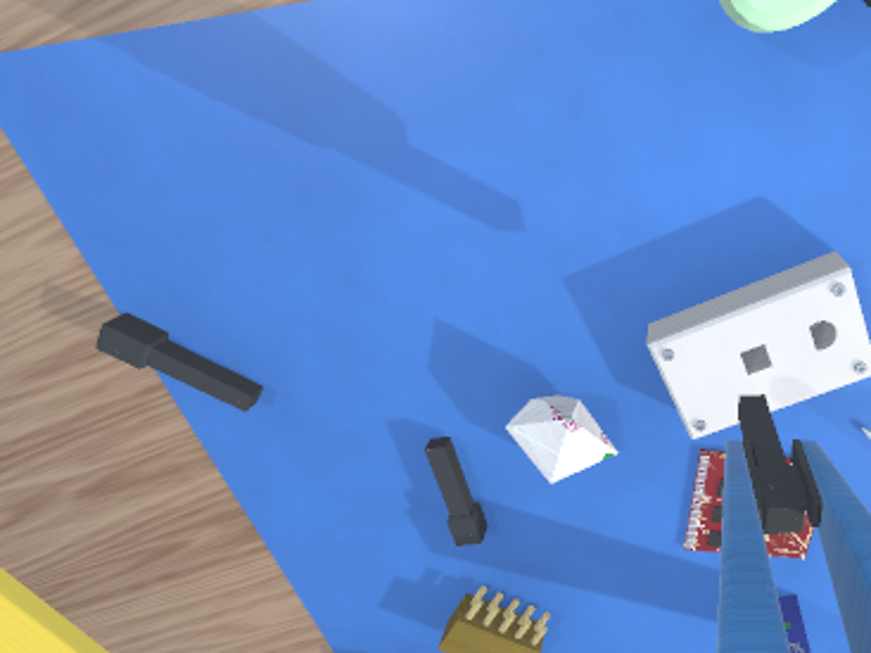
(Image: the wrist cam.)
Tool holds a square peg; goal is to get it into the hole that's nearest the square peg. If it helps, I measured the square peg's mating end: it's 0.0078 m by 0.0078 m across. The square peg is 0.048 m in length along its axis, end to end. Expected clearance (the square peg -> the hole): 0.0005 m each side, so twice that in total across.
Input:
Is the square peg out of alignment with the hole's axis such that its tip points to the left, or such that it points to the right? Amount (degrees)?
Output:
left, 1 degree
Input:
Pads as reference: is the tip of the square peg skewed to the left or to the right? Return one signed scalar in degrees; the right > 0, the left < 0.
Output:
-5
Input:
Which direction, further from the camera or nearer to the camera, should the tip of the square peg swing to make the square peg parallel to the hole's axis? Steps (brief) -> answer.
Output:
If it were straight, the square peg would be seen about 30° from end-on
It's seen about 37° from end-on
Its back end leans 37 - 30 = 7° further from the camera, so its tip points nearer to the camera
Final answer: further
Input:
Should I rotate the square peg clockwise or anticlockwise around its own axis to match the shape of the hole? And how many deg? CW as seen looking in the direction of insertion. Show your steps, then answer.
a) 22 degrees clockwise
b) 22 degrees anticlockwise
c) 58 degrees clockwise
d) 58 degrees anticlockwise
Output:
Across its tip, its midline runs from [738, 406] to [763, 405]
Matched to the hole, that would run from [738, 410] to [763, 401]
So it's rolled about 22° clockwise
Final answer: b
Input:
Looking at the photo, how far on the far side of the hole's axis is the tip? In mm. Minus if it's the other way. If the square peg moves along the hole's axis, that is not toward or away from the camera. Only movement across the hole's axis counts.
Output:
0.8
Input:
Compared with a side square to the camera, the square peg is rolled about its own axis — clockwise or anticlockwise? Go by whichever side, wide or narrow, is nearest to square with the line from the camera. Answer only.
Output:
clockwise
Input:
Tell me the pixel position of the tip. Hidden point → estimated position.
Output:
[751, 405]
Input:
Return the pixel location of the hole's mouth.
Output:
[756, 359]
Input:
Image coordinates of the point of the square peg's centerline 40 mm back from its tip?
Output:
[777, 496]
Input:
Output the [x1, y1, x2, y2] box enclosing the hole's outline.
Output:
[739, 344, 772, 375]
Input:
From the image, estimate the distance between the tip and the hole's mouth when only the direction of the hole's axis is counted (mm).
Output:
27.5 mm
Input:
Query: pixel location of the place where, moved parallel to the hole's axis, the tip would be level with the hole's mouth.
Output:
[740, 366]
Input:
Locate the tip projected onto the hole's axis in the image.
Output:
[768, 398]
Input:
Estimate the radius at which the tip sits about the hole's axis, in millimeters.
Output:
5.7 mm
